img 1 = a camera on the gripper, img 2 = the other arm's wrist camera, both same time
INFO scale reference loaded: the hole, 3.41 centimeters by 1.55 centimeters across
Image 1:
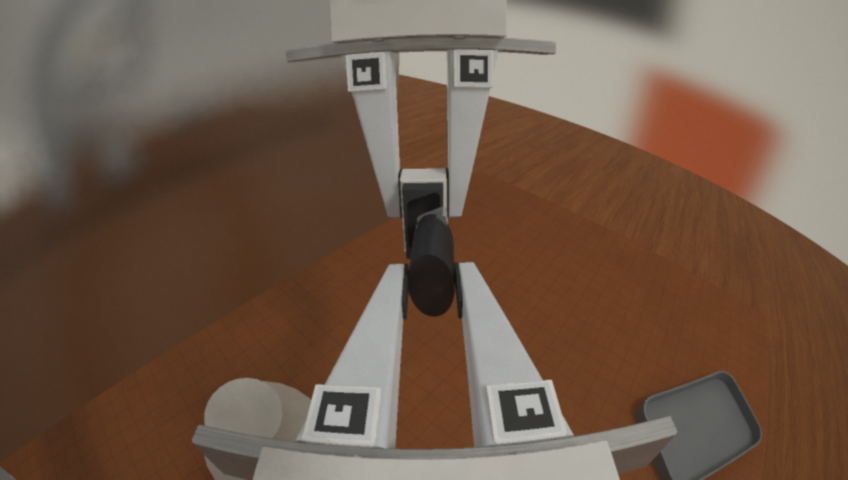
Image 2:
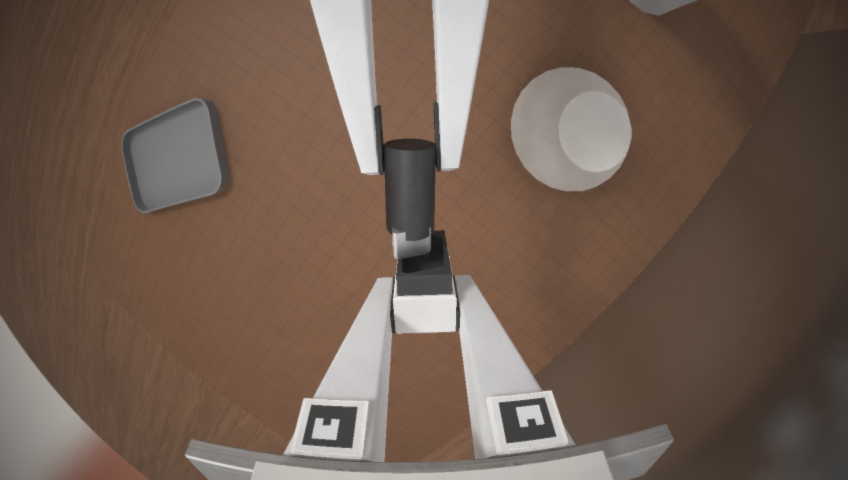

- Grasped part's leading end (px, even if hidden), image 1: (434, 236)
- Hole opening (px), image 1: (423, 225)
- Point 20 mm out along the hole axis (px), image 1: (422, 248)
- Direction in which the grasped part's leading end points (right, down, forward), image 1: [0.06, -0.54, 0.84]
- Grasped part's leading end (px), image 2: (410, 241)
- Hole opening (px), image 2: (423, 250)
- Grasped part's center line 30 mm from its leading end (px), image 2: (409, 164)
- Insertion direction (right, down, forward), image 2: [0.03, 0.91, 0.42]
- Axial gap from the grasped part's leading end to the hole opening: 2 mm
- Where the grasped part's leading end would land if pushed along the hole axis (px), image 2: (410, 245)
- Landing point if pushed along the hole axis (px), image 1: (434, 234)
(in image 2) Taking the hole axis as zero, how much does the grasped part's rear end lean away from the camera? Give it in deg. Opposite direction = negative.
1
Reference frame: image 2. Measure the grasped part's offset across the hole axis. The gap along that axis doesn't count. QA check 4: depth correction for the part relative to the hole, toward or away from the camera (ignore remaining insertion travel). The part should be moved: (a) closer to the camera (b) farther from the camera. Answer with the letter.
a
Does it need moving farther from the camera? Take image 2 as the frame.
No.
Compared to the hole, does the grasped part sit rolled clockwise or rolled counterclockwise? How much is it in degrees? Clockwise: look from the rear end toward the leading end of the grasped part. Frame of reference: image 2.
Counterclockwise, 4°
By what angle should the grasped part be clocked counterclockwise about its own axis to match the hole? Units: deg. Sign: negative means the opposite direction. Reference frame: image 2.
-4
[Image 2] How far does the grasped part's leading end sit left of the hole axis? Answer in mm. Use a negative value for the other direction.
5
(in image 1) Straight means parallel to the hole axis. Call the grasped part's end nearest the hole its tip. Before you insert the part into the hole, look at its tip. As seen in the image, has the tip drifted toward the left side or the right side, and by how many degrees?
The right side, 2 degrees
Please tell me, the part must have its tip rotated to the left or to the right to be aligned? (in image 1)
To the left.
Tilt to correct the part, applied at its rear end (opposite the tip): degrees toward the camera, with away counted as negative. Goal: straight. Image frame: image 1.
2°
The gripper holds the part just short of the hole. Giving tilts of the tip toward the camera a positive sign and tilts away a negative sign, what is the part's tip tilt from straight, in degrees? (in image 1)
+2°
